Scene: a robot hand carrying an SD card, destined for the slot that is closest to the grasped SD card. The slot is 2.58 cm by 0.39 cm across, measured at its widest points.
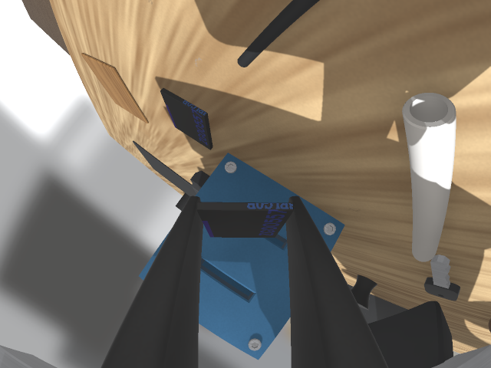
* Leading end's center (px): (242, 235)
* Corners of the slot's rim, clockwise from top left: (236, 207), (288, 240), (283, 248), (231, 214)
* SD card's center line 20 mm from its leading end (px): (244, 220)
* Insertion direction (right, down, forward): [0.02, 0.33, 0.94]
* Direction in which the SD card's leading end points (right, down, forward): [-0.03, 0.43, 0.90]
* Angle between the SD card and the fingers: 72.5°

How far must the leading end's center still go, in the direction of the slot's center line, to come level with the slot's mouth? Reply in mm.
Unclear from nearly end-on: about 7 to 18 mm. A look from the side would help.
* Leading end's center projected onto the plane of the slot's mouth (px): (243, 237)

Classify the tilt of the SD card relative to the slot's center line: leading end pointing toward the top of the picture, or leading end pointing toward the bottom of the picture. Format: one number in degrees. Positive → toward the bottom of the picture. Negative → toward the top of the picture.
6.6

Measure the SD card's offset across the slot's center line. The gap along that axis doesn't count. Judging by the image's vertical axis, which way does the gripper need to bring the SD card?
Up

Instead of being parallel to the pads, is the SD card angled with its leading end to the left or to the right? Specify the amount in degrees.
1.8° left

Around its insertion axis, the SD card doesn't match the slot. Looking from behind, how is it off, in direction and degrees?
Counter-clockwise by 33.8°

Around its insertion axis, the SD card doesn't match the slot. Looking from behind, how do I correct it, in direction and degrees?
Clockwise by 33.8°

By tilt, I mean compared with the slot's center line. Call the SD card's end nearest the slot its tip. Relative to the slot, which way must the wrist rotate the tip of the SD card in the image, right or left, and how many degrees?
Right, 2.7 degrees
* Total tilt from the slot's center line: 7.1°
